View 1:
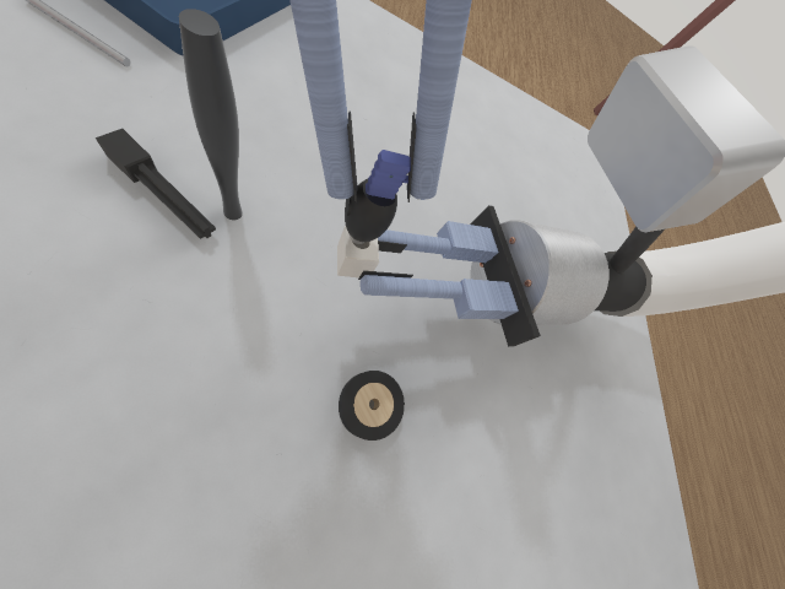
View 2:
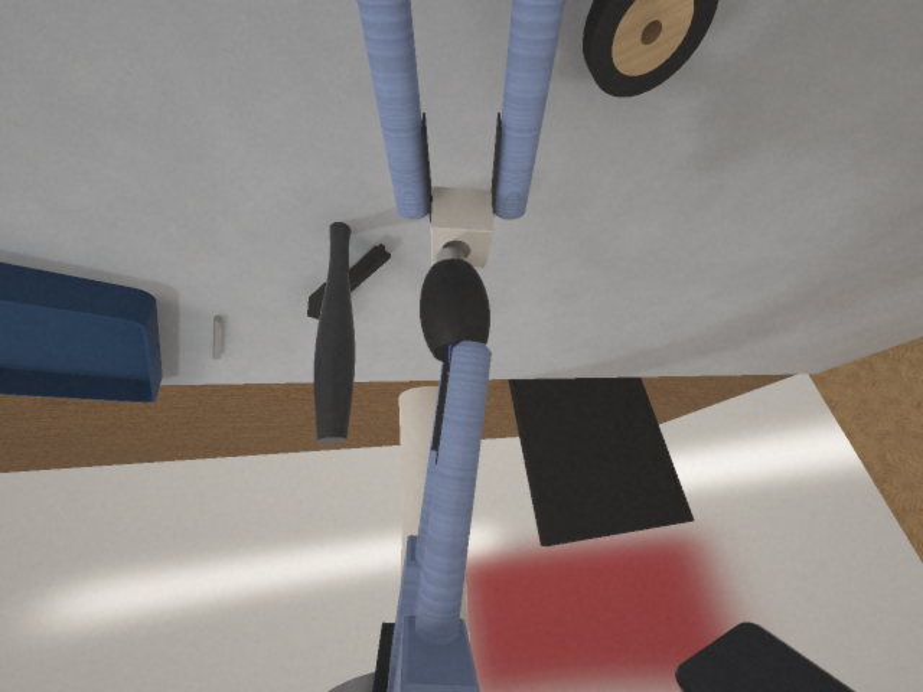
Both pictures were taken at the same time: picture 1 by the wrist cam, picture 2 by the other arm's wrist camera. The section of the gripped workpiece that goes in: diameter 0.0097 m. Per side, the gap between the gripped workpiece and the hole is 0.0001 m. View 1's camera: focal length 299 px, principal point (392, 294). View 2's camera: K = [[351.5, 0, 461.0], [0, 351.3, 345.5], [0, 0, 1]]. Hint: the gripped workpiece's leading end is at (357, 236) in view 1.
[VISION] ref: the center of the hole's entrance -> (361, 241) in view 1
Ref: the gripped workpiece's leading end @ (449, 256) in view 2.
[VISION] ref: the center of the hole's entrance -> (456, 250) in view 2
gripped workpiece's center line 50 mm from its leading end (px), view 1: (391, 169)
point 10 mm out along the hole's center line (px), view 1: (366, 229)
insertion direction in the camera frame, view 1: [-0.36, 0.43, 0.83]
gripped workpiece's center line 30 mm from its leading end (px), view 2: (456, 332)
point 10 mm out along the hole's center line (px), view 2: (455, 274)
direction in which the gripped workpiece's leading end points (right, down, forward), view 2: [-0.08, -0.90, 0.43]
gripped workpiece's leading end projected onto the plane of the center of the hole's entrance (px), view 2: (449, 254)
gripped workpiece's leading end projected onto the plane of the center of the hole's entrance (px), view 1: (357, 237)
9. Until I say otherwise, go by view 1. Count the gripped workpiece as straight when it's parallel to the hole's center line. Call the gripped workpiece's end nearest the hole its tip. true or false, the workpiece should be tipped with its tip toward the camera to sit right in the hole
true
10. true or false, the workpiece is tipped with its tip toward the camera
false
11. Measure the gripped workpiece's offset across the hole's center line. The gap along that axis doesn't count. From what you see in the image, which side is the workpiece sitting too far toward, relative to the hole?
The left
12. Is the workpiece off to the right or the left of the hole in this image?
The left
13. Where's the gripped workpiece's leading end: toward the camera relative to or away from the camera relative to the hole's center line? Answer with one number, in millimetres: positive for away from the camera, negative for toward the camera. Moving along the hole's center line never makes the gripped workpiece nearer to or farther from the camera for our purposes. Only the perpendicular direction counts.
+1.2
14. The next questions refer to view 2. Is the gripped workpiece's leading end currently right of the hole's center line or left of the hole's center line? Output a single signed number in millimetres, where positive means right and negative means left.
-2.1
